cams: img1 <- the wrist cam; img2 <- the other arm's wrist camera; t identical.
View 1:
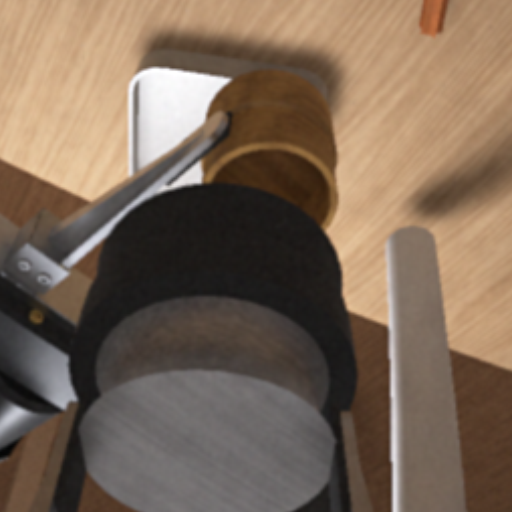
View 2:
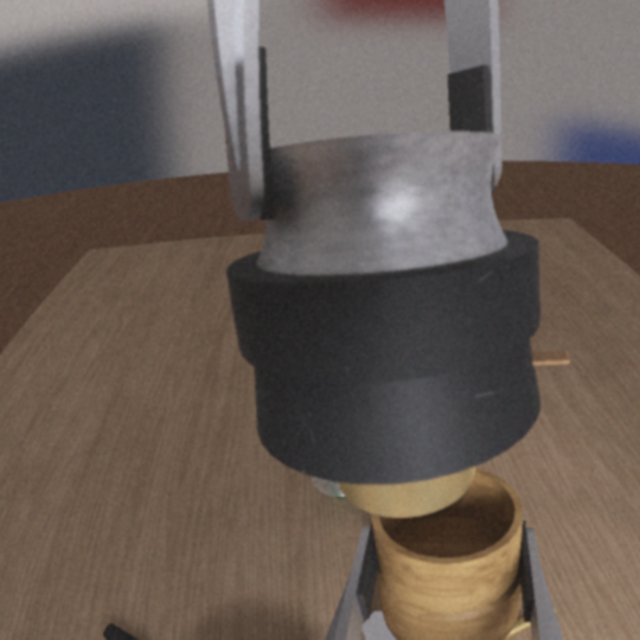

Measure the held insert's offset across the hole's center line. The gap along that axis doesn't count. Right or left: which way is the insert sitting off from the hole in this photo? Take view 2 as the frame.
left
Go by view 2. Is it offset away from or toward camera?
Toward
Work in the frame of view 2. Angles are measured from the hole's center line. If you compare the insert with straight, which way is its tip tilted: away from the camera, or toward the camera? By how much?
Toward the camera, 4 degrees
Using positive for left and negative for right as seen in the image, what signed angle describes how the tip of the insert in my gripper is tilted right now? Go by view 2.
-3°
